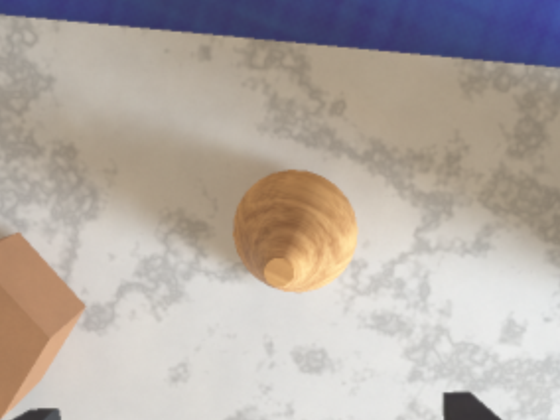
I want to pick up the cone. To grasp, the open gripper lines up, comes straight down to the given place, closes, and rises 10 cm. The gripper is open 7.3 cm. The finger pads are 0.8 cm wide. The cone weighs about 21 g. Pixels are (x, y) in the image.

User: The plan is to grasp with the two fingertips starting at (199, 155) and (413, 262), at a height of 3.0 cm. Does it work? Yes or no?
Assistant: No
